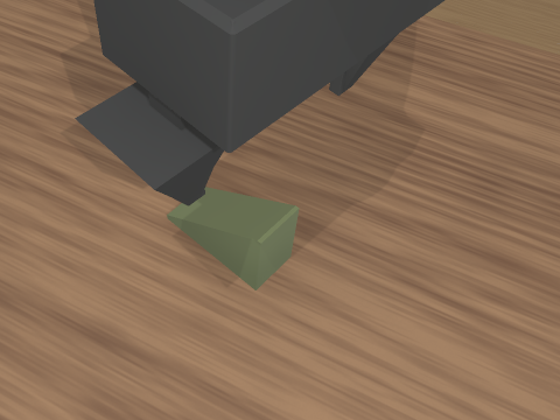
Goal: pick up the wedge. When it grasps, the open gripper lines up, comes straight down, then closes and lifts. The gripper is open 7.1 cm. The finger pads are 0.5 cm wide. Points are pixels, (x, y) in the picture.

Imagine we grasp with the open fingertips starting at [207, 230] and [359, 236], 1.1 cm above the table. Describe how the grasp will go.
A finger hits the wedge on the way in.
